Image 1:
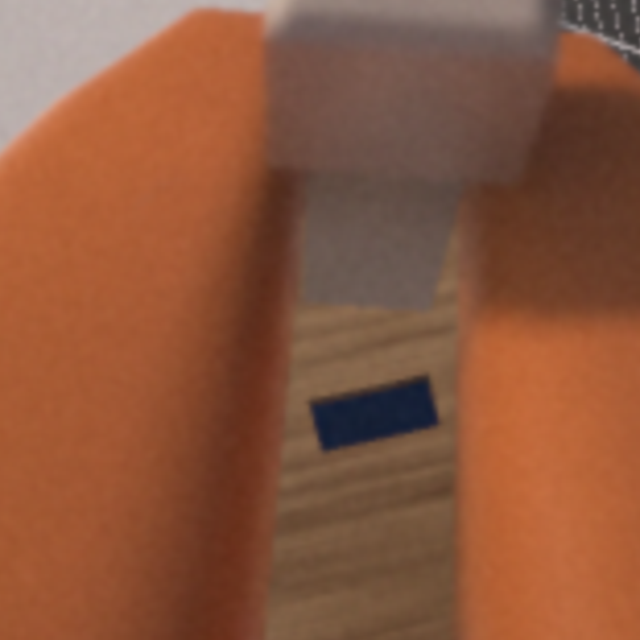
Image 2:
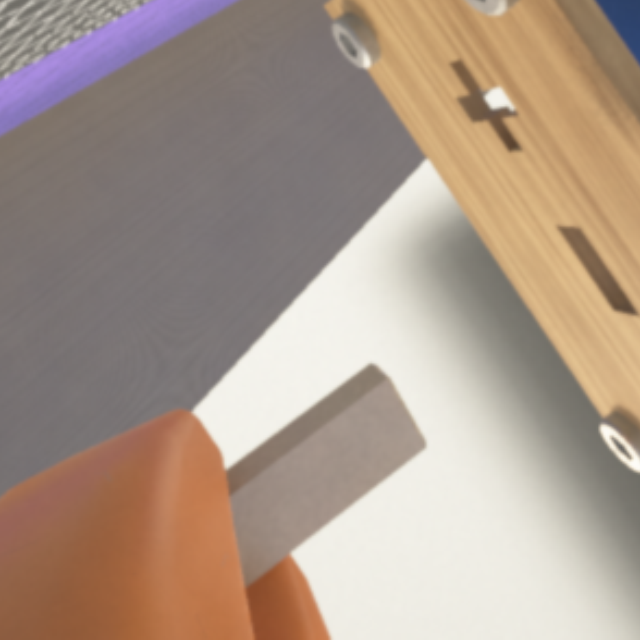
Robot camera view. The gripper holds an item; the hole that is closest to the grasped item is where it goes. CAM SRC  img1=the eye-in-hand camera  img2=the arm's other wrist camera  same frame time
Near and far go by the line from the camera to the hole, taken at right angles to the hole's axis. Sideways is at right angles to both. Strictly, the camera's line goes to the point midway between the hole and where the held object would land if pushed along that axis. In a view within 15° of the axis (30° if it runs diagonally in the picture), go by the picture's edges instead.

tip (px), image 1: (367, 286)
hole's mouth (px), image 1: (376, 413)
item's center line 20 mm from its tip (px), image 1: (381, 188)
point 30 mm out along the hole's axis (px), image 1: (388, 316)
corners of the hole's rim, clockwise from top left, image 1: (307, 400), (429, 373), (444, 424), (321, 452)
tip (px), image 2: (401, 402)
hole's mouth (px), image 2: (597, 270)
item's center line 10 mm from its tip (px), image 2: (318, 465)
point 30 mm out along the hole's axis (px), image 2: (353, 465)
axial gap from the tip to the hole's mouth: 22.4 mm
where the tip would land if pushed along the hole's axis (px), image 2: (573, 266)
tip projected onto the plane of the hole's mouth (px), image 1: (361, 362)
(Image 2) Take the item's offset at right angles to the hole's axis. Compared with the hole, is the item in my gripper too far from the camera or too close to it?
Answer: It's too far from the camera.
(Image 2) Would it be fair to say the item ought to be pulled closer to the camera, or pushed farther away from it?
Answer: pulled
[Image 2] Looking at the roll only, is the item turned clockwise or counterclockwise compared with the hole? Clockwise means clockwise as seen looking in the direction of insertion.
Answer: clockwise
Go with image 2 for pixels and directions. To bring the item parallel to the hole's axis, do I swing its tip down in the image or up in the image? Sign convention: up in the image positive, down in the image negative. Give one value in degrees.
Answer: 1.2
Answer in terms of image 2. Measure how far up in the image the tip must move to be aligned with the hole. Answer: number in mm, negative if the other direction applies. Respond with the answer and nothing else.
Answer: -1.6
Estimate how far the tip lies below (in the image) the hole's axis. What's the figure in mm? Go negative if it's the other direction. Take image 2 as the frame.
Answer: -1.6
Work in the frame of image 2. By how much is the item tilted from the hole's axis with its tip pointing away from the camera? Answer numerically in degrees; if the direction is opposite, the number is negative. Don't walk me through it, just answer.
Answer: 0.0
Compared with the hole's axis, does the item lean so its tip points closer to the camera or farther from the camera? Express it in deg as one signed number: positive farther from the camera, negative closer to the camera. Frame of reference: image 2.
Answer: 0.0
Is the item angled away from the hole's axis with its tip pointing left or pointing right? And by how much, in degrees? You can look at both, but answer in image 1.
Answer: 1.0 degrees left
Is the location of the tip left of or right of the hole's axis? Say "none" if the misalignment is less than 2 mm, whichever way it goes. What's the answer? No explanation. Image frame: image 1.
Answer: none
